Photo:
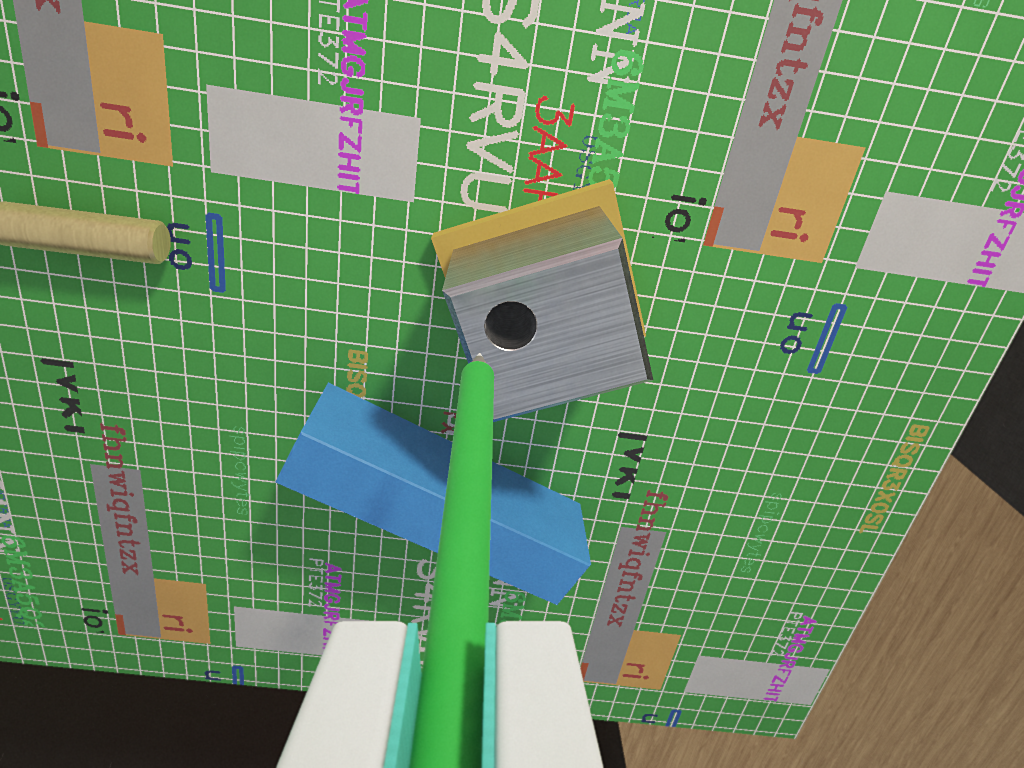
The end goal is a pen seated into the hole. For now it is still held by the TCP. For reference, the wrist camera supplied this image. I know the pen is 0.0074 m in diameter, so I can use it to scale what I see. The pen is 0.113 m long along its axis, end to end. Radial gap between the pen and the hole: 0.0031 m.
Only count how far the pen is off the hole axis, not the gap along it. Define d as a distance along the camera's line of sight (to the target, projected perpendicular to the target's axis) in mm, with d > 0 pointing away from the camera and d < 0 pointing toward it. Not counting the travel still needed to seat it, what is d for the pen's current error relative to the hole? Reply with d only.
1.1
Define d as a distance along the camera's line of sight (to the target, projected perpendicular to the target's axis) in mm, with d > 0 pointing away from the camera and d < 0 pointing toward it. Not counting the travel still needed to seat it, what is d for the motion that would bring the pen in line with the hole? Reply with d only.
-1.1
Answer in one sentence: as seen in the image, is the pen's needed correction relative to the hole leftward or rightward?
Its needed correction is rightward.
